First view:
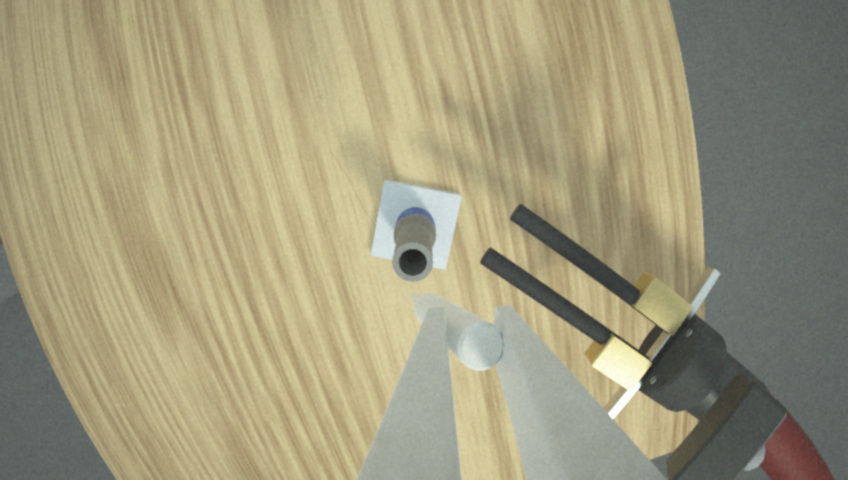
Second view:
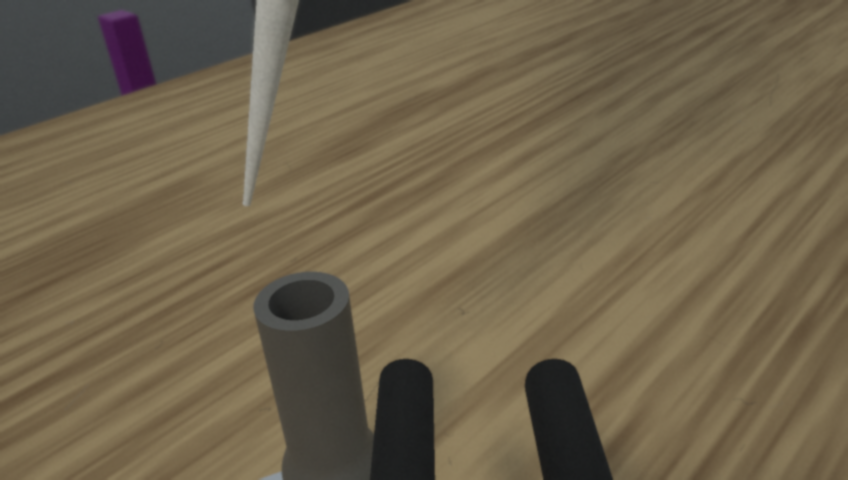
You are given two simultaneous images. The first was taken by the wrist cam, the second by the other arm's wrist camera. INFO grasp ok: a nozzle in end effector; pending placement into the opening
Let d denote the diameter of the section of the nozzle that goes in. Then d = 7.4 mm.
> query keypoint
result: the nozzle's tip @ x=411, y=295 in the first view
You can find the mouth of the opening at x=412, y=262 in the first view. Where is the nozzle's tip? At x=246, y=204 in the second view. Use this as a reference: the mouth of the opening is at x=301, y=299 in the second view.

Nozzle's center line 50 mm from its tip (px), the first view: x=431, y=309
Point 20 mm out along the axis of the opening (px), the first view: x=411, y=274
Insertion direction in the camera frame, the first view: [0.00, -0.27, 0.96]
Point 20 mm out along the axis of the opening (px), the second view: x=287, y=225
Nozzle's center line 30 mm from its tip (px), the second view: x=267, y=65
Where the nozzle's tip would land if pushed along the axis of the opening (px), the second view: x=271, y=312
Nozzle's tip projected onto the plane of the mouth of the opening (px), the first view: x=412, y=275
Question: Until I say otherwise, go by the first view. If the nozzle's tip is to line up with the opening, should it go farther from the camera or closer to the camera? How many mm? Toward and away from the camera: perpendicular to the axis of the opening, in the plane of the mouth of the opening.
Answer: Closer, 8 mm
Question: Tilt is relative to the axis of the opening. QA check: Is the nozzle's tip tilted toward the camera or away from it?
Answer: The tip is tilted 16.0° away from the camera.
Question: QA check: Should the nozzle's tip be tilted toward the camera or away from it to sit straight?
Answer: The tip should be tilted 16.0° toward the camera.
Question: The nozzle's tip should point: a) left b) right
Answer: b
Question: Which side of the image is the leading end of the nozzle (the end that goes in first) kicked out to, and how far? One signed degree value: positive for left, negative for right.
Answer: 8.8°
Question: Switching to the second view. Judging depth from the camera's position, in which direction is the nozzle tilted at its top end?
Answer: Toward the camera's position
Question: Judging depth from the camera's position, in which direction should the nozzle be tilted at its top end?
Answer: Away from the camera's position
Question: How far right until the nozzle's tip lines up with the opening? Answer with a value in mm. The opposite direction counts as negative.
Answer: 7
